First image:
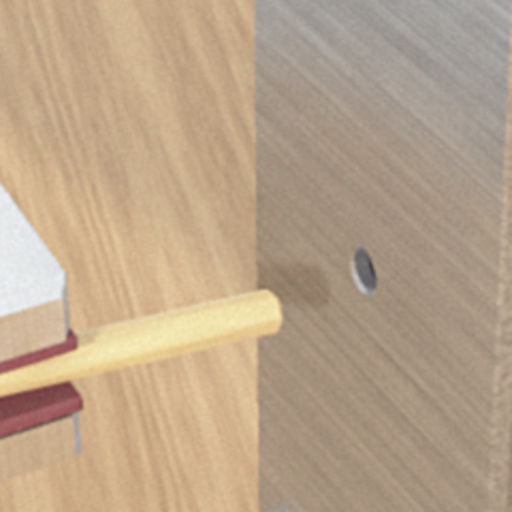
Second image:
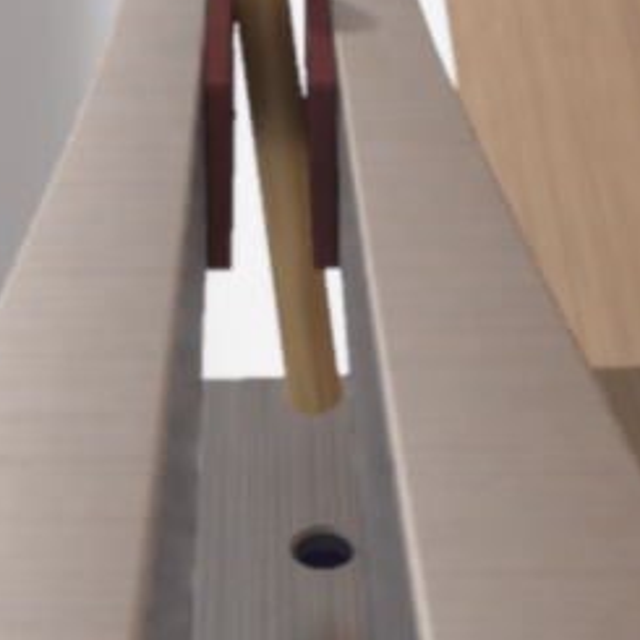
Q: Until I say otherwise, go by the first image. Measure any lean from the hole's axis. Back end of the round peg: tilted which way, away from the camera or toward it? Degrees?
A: Toward the camera, 3°
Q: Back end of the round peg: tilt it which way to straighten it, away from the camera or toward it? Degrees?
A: Away from the camera, 3°
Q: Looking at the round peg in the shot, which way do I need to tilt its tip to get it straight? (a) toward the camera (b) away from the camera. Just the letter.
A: a
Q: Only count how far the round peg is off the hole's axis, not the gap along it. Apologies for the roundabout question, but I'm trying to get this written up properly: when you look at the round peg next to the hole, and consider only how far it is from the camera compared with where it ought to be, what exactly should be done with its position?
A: Move it farther from the camera
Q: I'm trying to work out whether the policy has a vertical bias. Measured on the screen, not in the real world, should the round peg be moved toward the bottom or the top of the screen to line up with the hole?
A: Top
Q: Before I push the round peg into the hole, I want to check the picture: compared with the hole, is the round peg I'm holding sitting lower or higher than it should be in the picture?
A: lower
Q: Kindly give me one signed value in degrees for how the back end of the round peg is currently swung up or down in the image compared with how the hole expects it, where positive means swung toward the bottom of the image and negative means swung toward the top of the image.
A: -4°
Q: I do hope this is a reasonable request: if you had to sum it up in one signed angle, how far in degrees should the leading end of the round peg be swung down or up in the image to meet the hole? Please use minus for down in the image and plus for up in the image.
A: +4°
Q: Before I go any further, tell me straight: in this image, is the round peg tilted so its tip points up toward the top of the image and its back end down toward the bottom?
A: No
